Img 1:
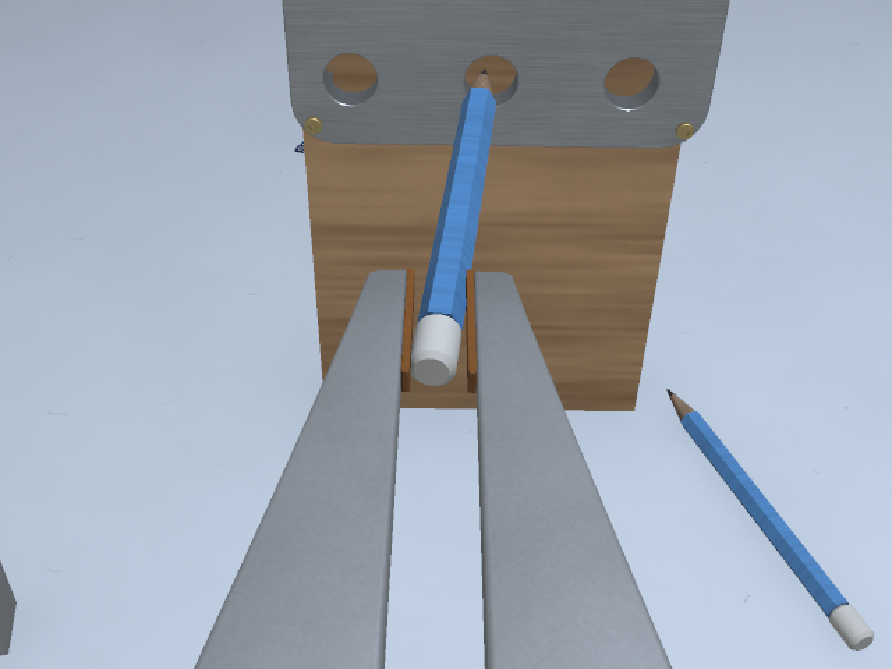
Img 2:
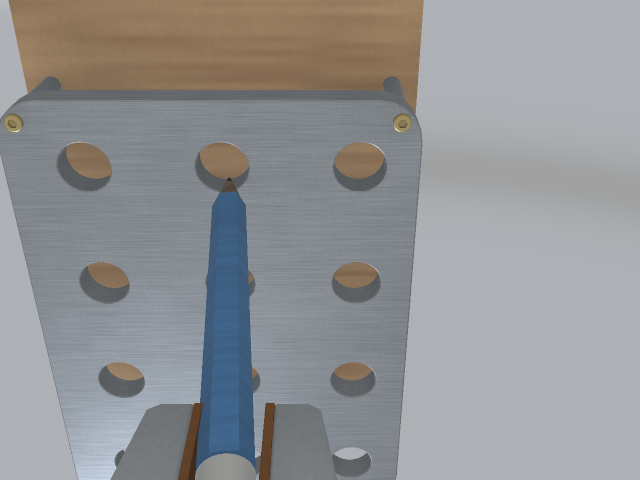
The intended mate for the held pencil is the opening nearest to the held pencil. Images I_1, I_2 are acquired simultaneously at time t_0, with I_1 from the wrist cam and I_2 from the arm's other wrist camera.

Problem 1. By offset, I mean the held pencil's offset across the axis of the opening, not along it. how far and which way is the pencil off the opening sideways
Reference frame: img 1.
1 mm left

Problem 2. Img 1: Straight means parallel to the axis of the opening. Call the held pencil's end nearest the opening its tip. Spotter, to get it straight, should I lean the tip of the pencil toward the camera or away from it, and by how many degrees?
Away from the camera, 2°

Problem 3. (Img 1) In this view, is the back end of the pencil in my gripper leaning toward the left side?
Yes

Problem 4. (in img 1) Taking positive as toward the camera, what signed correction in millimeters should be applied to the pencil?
-3 mm
